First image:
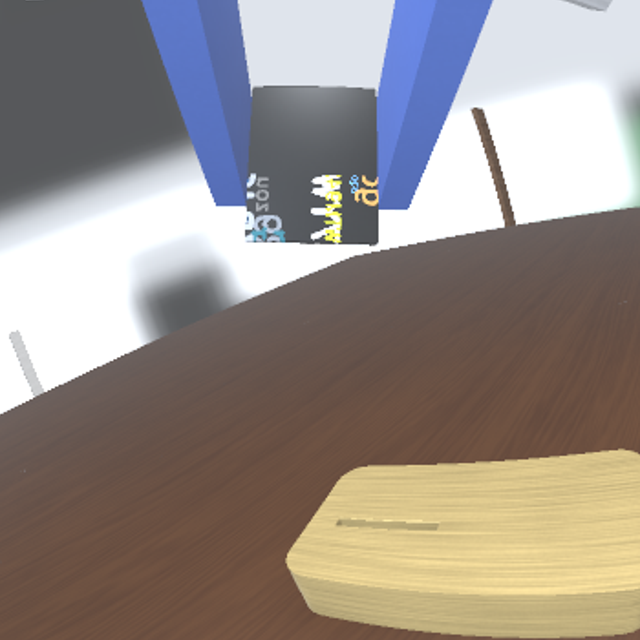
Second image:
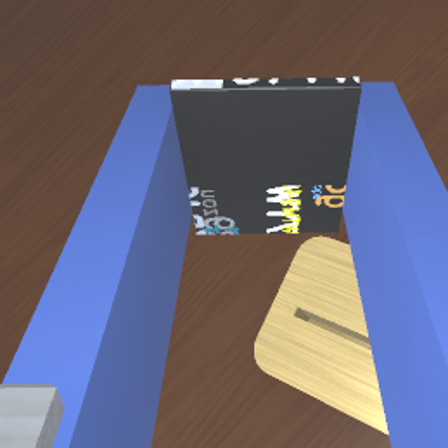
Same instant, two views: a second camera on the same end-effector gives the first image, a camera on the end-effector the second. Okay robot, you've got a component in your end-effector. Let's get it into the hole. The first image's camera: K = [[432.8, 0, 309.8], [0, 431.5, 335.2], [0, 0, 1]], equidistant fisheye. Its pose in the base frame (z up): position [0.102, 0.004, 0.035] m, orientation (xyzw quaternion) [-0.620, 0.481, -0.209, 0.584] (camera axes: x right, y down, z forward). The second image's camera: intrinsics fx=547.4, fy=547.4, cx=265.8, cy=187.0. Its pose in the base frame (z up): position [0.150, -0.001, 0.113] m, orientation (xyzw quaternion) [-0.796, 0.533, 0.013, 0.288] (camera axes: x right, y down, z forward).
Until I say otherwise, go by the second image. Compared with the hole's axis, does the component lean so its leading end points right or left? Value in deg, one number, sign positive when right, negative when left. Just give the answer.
-18.1
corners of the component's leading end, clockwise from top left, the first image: x=244, y=241, x=378, y=244, x=376, y=246, x=246, y=243
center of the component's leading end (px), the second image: x=267, y=229
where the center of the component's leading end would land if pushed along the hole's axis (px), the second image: x=344, y=318
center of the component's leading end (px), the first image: x=311, y=243
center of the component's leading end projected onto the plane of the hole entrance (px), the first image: x=394, y=515
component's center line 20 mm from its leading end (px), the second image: x=266, y=148
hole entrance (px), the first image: x=385, y=524
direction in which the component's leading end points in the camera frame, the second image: [0.01, 0.63, 0.77]
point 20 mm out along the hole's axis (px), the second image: x=316, y=308
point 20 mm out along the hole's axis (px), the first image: x=363, y=453

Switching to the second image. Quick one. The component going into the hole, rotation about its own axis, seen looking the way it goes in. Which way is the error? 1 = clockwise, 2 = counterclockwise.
2

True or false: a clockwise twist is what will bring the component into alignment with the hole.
True
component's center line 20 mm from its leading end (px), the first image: x=313, y=141

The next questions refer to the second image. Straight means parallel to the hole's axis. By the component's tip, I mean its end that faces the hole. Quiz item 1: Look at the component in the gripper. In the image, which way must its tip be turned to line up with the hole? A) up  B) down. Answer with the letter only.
A

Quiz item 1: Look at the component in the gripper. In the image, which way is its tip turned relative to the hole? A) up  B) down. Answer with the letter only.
B

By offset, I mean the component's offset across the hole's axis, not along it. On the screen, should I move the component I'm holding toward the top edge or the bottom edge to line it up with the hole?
bottom

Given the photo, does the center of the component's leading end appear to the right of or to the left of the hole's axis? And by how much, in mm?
2.4 mm right
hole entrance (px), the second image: x=335, y=328
